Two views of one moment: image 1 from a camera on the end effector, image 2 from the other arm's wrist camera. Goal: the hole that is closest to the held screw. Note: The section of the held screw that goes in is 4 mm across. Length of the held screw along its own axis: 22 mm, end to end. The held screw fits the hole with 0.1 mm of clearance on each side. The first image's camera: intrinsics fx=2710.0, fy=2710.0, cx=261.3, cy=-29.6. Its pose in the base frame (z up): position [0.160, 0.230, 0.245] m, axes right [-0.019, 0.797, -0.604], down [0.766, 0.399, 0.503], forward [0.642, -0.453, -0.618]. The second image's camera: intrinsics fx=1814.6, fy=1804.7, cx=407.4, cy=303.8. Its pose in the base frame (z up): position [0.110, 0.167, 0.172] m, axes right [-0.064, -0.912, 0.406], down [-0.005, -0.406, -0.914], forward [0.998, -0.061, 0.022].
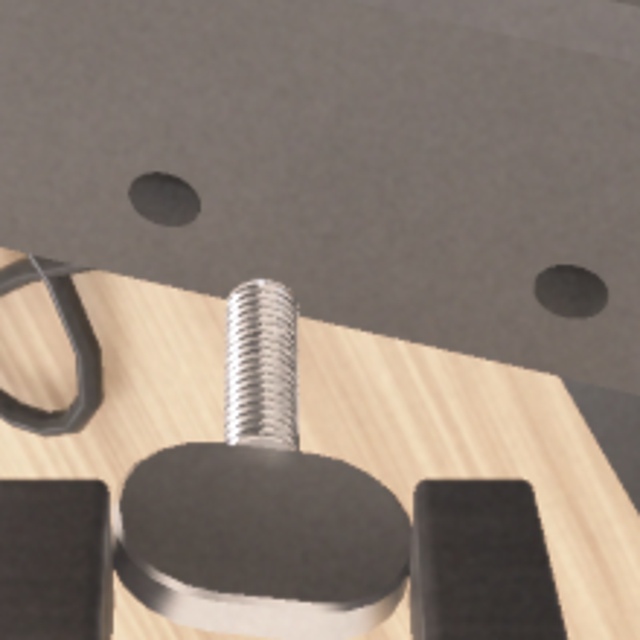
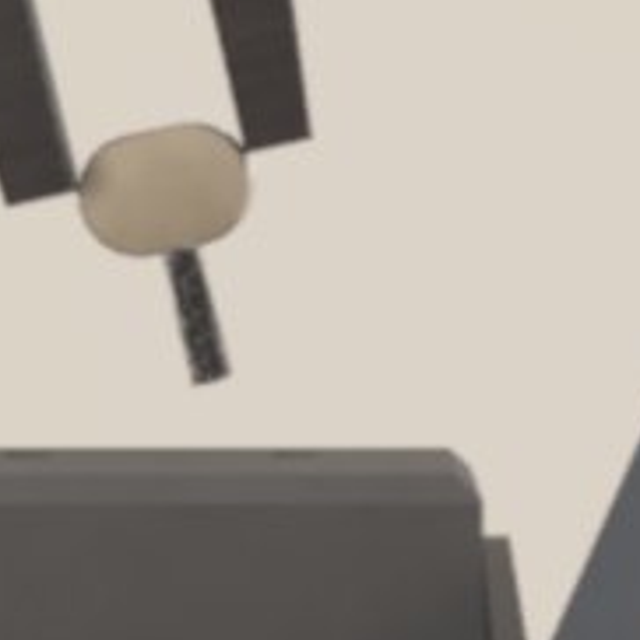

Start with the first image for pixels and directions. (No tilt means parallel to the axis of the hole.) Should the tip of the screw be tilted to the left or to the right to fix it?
The tip should be tilted to the right.

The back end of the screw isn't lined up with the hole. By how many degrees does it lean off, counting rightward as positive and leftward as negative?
+12°

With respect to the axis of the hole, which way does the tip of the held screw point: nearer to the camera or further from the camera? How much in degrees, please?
Further, 8°

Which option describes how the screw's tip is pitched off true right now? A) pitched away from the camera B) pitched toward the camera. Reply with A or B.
A

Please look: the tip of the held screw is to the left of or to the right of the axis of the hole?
Right

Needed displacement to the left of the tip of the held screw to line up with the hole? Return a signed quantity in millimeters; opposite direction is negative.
7.0
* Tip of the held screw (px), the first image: [261, 304]
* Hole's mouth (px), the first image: [164, 199]
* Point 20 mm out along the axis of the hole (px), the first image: [65, 467]
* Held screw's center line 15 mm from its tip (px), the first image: [261, 506]
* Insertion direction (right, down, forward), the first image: [0.23, -0.62, 0.75]
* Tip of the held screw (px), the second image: [212, 380]
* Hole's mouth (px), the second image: [294, 454]
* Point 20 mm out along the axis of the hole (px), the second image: [294, 226]
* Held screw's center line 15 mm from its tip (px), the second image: [172, 213]
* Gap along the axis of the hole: 6.5 mm
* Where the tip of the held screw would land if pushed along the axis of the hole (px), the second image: [212, 454]
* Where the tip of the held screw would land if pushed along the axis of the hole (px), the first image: [288, 221]

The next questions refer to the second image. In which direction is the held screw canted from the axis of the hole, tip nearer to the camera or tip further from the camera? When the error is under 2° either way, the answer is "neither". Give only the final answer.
Further

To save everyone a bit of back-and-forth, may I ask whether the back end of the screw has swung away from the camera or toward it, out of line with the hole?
Toward
